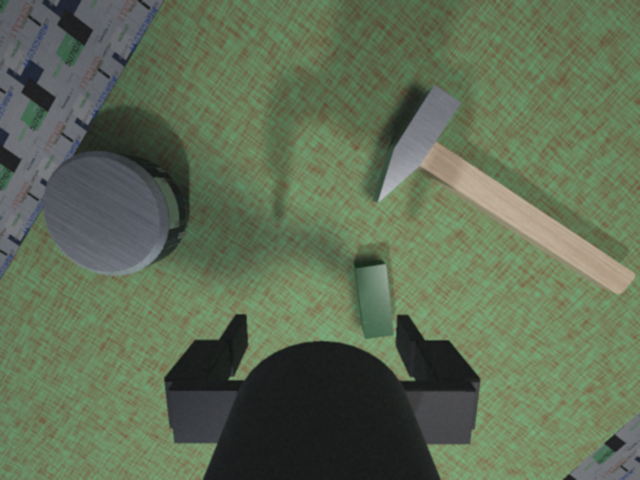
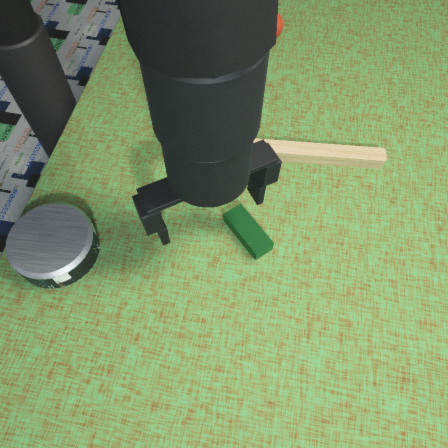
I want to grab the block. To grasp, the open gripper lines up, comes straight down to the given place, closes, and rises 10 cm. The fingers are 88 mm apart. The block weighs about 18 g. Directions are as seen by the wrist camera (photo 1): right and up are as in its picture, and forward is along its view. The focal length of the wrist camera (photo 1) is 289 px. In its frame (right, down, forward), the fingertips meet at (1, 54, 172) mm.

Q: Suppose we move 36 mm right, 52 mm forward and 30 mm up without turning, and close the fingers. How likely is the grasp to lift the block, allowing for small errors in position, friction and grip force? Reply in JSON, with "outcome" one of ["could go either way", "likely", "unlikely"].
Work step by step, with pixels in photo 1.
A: Open fingertips: (311, 271) and (424, 271)
Their height above the table: 10 mm
Way in: clear.
The fingers overlap it by 5 mm from their tips.
Width at the pads: 25 mm
Once gripped, the pads press on it about 5° from head-on.
Weight: about 18 g
Center of mass: (373, 298), 24 mm horizontally from the middle of where it's gripped
The pads can hold that.
Answer: {"outcome": "likely"}

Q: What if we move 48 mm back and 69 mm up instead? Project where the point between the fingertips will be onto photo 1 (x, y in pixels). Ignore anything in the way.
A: (322, 203)

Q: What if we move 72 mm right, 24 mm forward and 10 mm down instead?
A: (428, 333)
